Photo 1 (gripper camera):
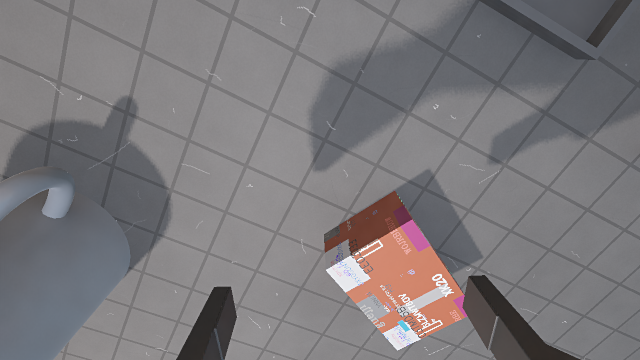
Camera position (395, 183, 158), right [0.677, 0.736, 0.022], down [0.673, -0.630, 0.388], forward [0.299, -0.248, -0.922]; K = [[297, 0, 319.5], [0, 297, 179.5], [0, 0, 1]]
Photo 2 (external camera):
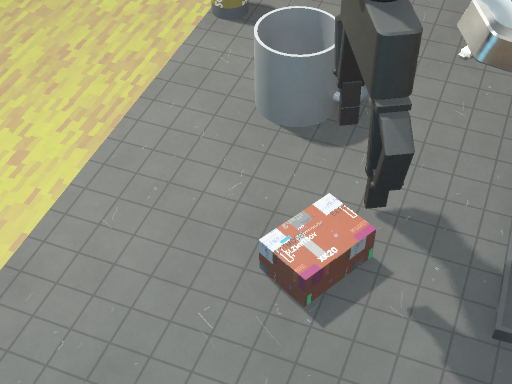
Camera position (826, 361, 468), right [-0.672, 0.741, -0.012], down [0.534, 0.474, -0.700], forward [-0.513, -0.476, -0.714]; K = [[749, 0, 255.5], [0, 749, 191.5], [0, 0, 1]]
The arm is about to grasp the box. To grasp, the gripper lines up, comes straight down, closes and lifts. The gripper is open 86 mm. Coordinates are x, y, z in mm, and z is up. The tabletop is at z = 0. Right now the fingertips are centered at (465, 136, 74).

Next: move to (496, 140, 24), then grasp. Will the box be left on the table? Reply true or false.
false
